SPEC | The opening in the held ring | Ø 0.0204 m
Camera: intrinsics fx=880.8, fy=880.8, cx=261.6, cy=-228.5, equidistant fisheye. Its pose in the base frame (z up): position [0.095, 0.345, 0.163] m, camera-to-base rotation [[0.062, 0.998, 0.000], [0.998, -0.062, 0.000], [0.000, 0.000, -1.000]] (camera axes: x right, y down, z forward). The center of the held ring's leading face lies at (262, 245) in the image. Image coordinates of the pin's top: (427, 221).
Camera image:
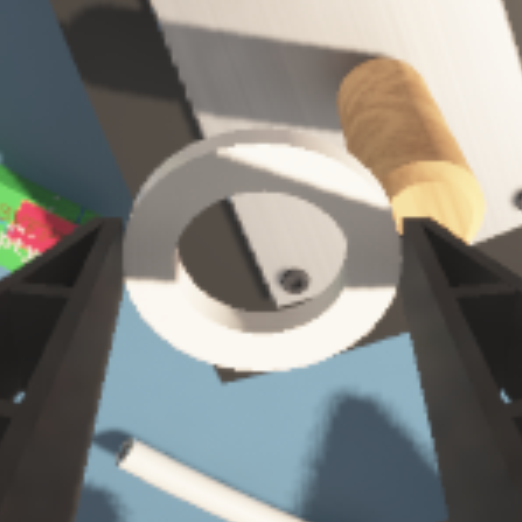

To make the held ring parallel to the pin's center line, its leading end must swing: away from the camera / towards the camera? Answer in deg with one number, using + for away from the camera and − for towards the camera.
0

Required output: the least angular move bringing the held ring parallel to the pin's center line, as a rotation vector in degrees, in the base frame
[0, 0, 0]

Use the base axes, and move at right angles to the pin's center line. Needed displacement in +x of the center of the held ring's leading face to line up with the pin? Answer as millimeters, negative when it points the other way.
-0.4

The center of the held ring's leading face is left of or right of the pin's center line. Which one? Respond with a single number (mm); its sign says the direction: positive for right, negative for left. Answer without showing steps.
-20.3

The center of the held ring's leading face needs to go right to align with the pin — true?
yes

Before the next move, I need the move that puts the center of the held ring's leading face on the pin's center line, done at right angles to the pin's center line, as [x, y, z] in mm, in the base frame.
[-0.4, 20.4, 0.0]

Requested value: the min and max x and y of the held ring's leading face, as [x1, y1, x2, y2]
[127, 127, 395, 348]

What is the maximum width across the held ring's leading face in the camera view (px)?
268

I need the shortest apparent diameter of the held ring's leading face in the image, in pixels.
219

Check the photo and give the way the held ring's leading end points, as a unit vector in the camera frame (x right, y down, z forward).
[0.00, 0.00, 1.00]

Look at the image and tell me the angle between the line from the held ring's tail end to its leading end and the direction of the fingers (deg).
0

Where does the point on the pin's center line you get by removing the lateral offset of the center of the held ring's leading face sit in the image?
(430, 229)

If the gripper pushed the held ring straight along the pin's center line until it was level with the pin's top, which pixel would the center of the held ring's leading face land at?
(262, 237)

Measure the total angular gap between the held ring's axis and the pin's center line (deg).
0
